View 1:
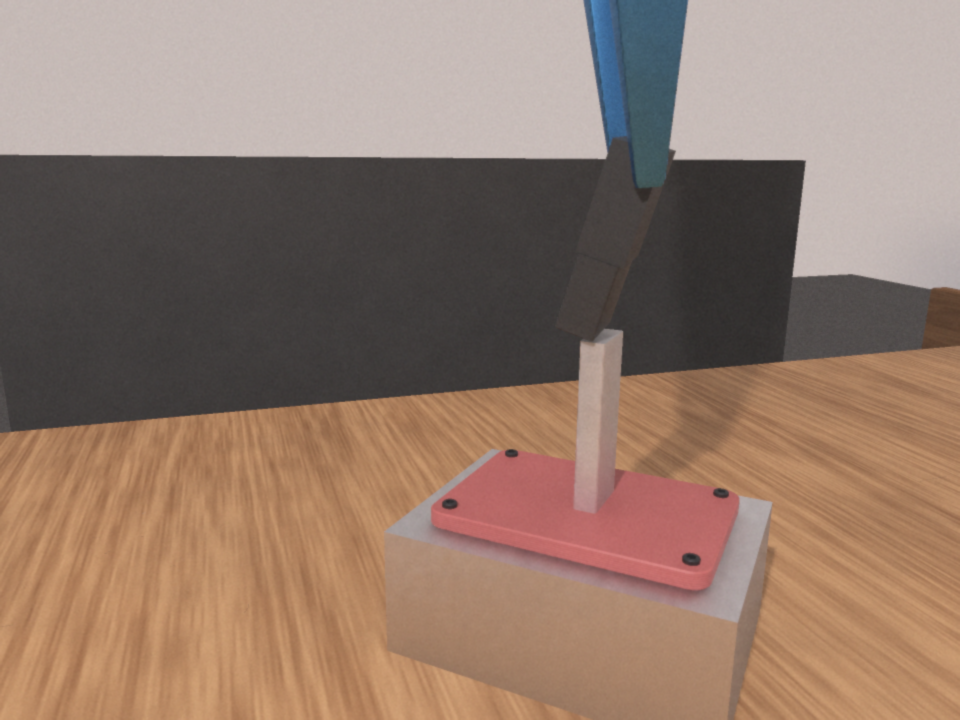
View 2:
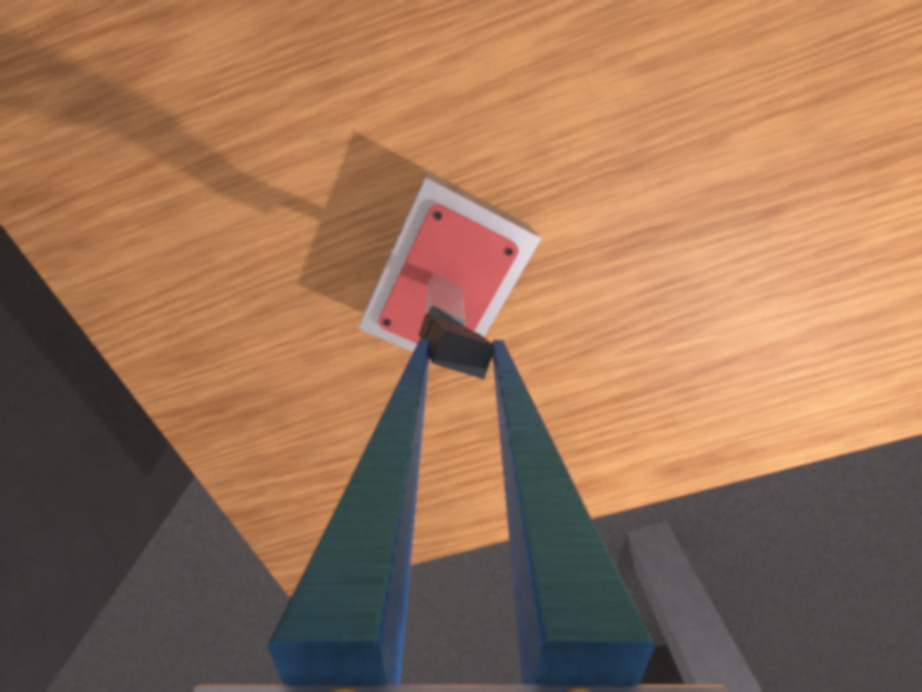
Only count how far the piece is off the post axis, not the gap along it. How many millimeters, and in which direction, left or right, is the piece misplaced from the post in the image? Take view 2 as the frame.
1.1 mm, left
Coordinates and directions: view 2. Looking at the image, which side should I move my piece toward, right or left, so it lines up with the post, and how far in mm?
Right, 1.1 mm
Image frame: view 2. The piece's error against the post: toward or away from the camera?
Away
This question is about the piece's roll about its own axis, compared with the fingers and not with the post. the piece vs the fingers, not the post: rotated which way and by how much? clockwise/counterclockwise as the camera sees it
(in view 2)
clockwise, 20°
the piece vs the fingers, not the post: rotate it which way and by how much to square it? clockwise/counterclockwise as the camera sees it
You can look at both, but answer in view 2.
counterclockwise, 20°
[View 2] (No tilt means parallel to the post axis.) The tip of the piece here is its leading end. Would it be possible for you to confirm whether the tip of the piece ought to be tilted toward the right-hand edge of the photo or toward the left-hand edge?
It ought to be tilted toward the right-hand edge.
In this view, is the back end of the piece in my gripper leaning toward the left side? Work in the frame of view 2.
No
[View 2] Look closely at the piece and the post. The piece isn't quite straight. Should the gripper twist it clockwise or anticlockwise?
clockwise
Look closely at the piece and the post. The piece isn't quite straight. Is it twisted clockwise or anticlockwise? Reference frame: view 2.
anticlockwise
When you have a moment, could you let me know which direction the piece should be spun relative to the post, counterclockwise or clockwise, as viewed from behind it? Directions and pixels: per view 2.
Clockwise
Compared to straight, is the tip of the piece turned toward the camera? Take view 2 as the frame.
No
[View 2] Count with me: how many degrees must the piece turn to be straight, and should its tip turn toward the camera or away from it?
15 degrees, toward the camera.
